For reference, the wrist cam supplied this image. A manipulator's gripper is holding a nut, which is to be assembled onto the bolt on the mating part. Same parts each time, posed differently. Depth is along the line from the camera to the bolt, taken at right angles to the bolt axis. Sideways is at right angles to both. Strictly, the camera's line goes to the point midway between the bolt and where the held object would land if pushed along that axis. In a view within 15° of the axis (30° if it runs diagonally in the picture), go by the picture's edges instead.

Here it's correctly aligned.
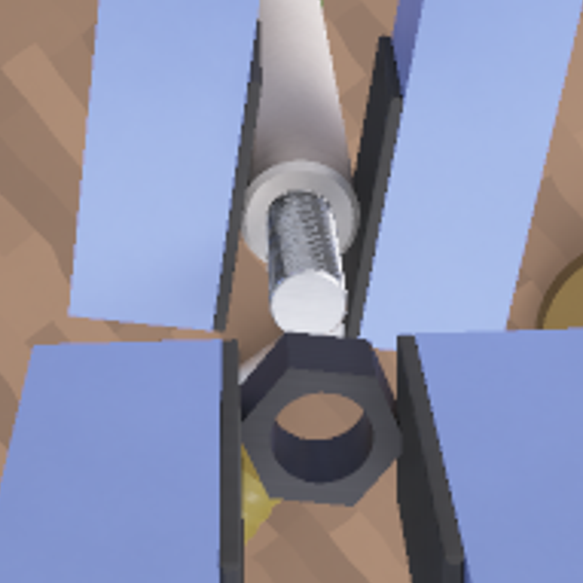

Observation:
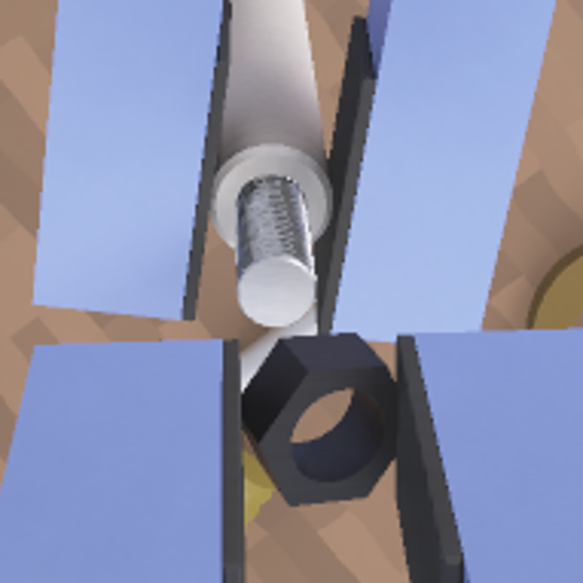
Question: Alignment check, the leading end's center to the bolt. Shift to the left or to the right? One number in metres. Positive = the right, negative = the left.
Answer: -0.0016
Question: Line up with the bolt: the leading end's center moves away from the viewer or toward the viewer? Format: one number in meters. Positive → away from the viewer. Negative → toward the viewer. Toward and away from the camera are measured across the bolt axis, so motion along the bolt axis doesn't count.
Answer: -0.0029
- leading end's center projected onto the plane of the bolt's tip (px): [301, 327]

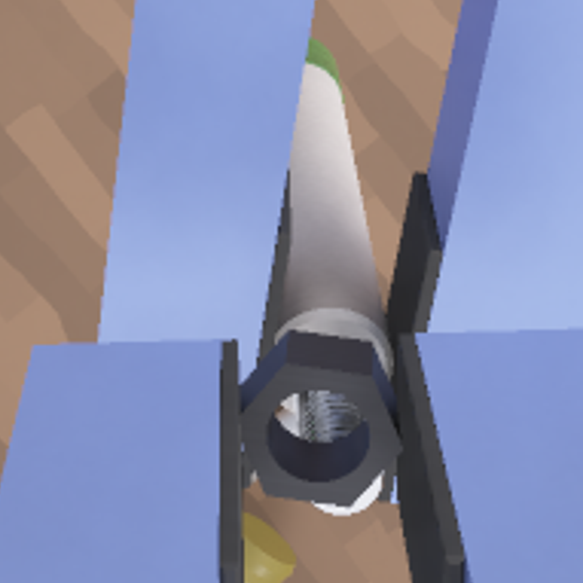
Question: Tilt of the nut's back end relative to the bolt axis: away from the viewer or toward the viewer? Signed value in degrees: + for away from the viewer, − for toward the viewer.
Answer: -2
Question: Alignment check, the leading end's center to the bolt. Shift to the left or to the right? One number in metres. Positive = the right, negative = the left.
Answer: 0.0009
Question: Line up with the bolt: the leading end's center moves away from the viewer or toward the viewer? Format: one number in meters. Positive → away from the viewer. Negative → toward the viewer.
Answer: 0.0079
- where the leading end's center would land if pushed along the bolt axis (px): [318, 383]

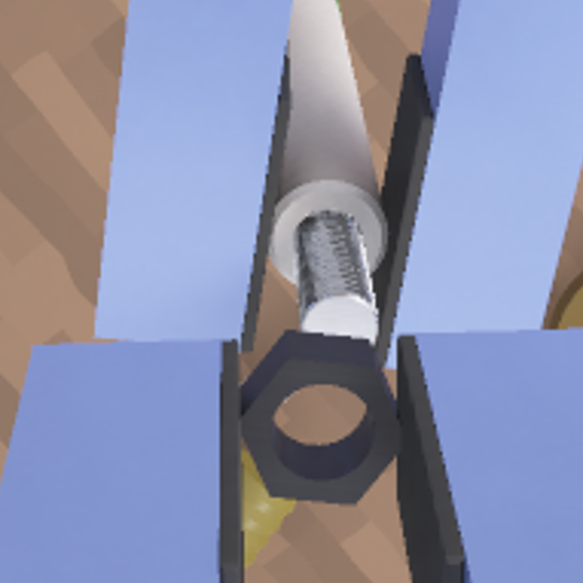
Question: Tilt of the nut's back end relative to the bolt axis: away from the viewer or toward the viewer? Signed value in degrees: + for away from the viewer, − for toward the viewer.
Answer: -6
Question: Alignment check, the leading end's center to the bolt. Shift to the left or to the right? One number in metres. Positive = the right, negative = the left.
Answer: 0.0021
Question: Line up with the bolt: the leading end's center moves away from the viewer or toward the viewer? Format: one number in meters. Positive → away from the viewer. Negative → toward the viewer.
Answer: 0.0009
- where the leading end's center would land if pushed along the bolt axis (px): [310, 322]

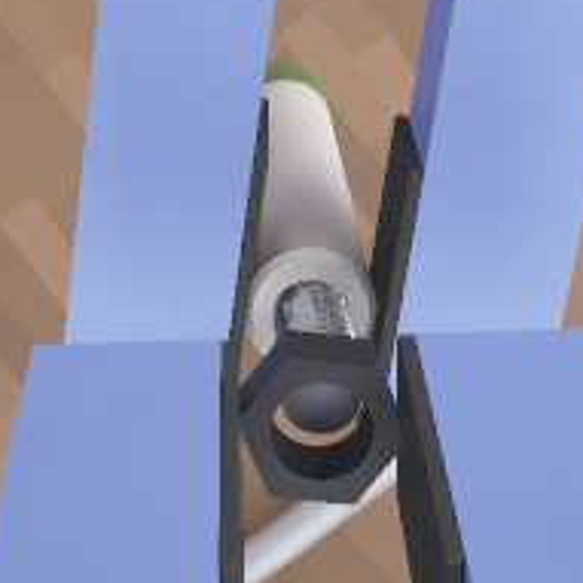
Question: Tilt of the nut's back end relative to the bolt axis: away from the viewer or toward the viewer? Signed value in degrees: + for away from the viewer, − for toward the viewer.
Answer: 0
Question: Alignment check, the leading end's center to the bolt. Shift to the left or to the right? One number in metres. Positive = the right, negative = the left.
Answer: 0.0003
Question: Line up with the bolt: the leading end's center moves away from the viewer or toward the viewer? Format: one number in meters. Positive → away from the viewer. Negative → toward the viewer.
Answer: -0.0002
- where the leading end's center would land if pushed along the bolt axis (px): [317, 398]

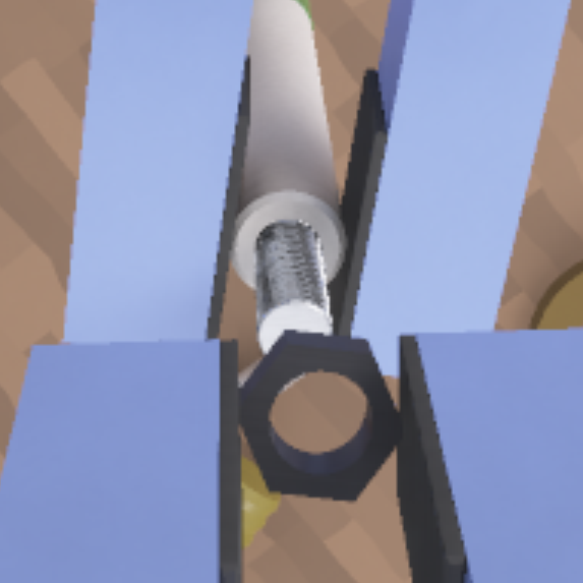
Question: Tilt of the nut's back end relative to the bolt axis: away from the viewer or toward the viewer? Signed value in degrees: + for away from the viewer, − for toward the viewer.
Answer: -17
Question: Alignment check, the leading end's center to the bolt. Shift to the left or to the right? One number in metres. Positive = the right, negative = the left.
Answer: -0.0011
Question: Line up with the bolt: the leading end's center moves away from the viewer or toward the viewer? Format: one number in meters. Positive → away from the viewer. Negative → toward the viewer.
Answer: 0.0033
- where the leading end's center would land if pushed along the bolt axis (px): [306, 296]

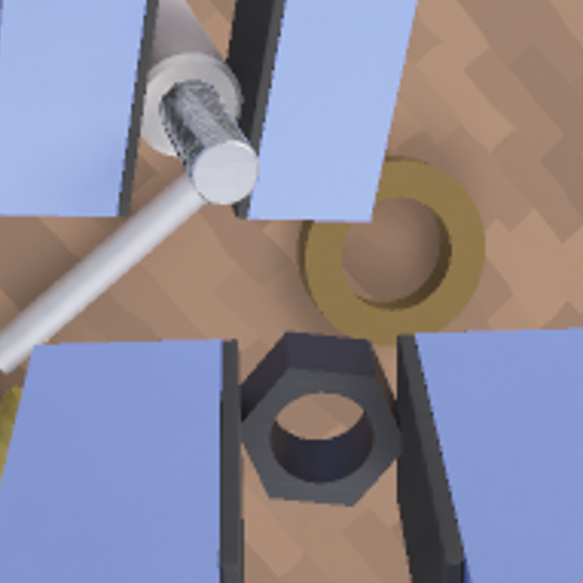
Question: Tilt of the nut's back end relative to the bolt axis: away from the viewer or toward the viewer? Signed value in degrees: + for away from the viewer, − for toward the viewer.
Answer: -6
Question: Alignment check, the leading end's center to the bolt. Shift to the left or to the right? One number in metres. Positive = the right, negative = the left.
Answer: 0.0018
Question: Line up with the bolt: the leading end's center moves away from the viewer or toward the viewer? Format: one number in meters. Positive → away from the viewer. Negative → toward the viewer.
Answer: -0.0035
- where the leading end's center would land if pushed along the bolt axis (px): [224, 217]

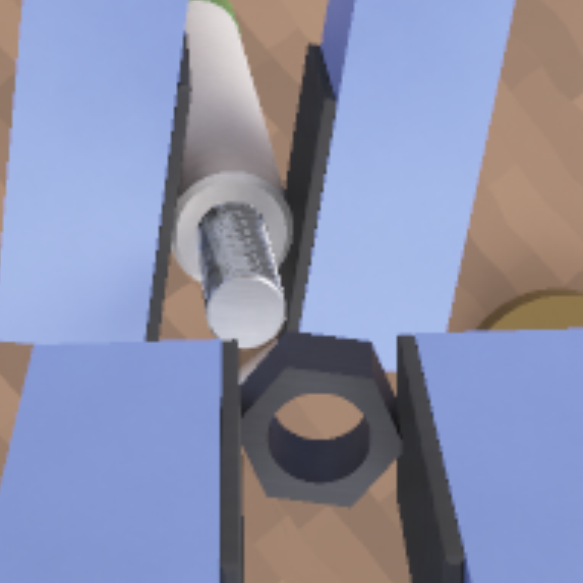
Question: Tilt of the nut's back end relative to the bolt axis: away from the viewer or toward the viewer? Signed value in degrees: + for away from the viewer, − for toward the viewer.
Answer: 2
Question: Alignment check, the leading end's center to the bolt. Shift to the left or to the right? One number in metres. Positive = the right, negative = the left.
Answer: -0.0037
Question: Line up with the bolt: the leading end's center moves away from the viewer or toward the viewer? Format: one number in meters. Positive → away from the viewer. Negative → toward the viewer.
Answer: -0.0027
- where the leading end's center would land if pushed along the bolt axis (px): [303, 335]
